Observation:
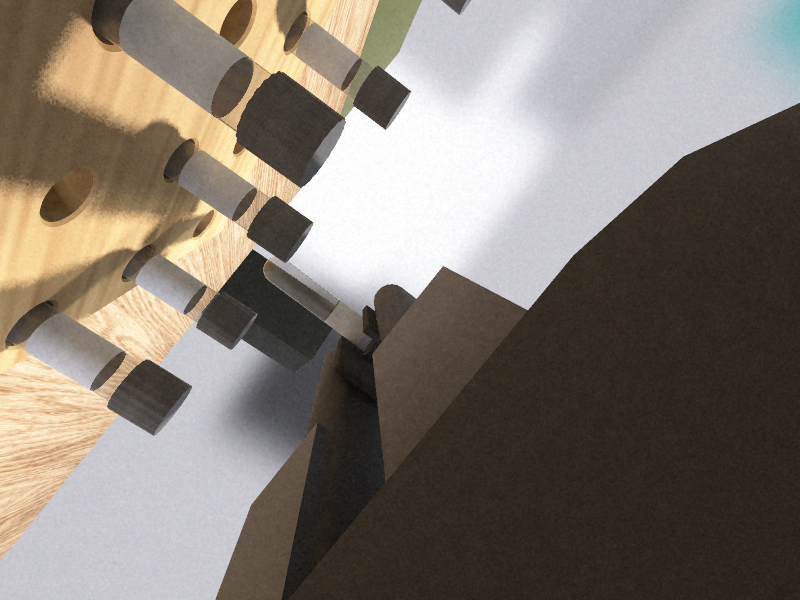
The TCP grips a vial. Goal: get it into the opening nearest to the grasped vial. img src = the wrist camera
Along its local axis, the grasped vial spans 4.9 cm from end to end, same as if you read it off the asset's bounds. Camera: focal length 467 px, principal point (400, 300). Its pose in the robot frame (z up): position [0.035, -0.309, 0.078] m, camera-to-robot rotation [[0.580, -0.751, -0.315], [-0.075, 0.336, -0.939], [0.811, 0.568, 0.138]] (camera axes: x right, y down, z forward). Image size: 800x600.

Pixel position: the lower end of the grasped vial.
(266, 261)

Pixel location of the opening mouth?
(205, 224)

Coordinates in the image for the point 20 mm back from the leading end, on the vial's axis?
(320, 302)

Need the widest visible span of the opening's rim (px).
34

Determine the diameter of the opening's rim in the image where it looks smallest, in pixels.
10

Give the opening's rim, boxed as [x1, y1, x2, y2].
[193, 210, 215, 238]

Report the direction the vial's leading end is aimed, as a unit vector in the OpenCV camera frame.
[-0.78, -0.61, -0.17]

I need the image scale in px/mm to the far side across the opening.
1.0

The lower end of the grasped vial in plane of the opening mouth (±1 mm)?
No

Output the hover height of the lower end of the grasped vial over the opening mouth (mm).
18.4

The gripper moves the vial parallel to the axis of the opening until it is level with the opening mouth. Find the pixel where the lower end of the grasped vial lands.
(212, 225)

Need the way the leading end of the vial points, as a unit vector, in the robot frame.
[0.06, 0.02, -1.00]

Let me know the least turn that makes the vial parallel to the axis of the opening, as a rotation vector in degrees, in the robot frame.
[-1, 3, 0]

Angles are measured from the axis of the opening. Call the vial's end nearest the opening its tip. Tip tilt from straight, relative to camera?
2° toward the camera.

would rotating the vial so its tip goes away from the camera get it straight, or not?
yes

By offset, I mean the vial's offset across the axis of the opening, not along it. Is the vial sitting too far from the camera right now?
Yes

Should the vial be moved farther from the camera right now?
No

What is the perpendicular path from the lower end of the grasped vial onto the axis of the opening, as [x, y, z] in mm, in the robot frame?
[1.6, 6.4, 0.0]

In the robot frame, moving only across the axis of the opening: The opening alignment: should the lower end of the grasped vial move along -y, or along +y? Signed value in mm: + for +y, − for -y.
6.4
